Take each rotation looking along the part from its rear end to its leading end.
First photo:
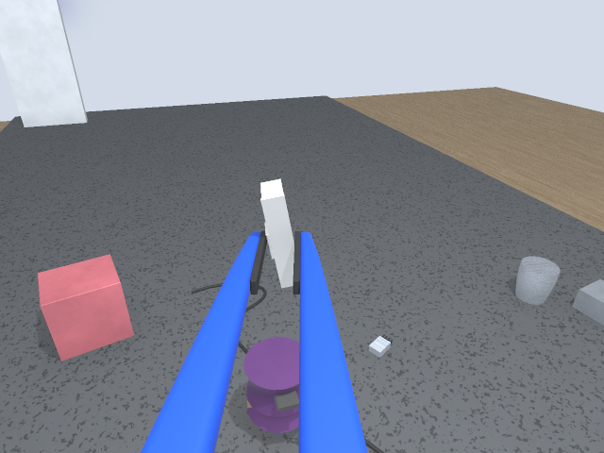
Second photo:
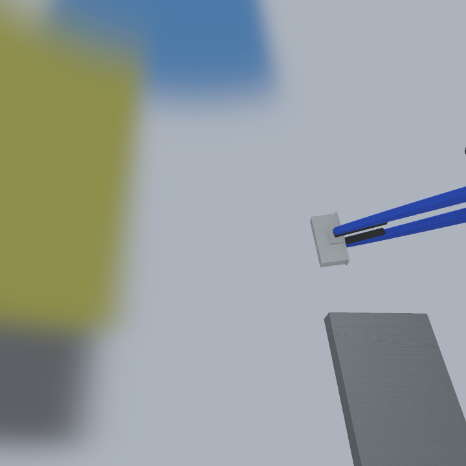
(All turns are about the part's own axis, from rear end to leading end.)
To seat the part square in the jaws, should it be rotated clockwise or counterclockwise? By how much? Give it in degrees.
10 deg clockwise
